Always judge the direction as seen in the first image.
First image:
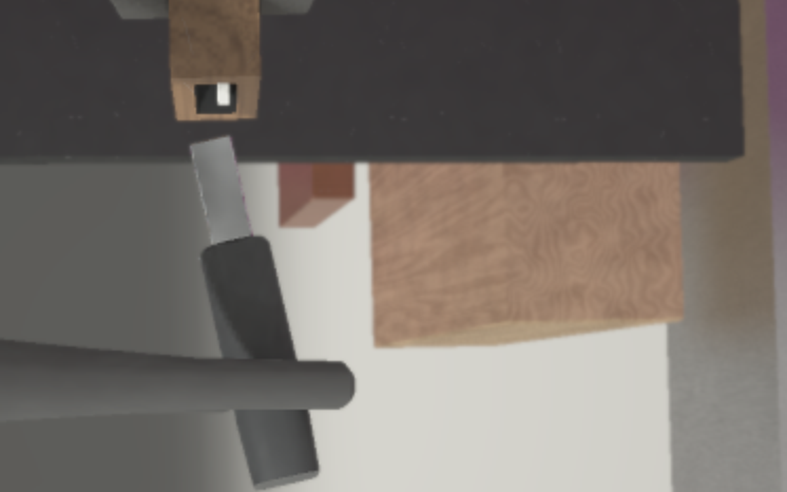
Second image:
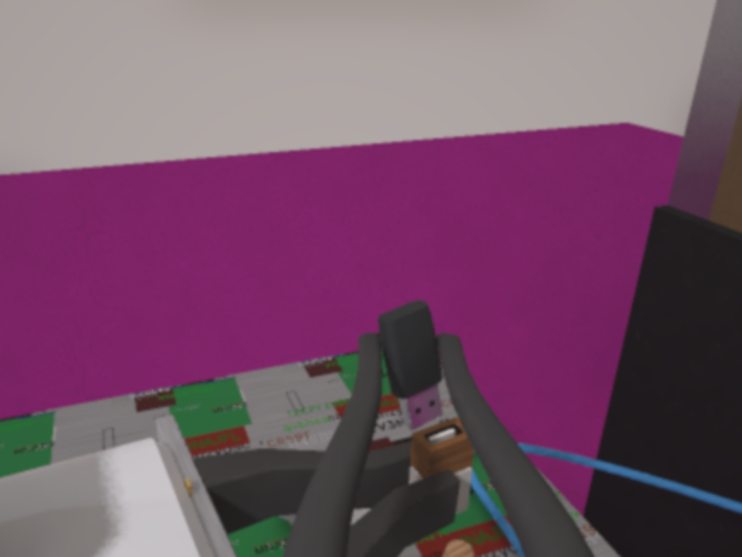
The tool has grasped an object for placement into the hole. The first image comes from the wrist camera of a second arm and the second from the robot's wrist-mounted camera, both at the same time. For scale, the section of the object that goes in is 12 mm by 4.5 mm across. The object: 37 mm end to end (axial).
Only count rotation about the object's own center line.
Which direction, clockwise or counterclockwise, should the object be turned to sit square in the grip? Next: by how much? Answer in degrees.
Clockwise, 31°

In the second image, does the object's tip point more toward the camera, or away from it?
Away
